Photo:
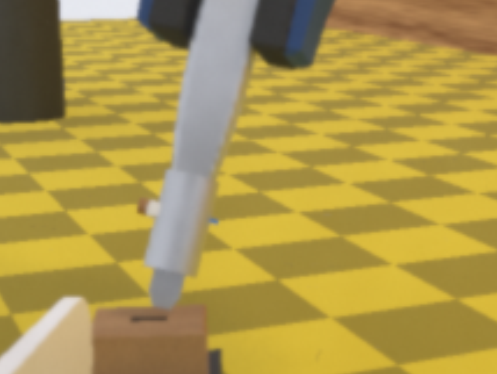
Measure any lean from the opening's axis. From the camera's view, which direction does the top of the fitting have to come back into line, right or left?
Left
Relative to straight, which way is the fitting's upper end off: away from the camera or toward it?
Its upper end is off away from the camera.
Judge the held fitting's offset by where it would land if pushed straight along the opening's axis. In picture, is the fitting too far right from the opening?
Yes
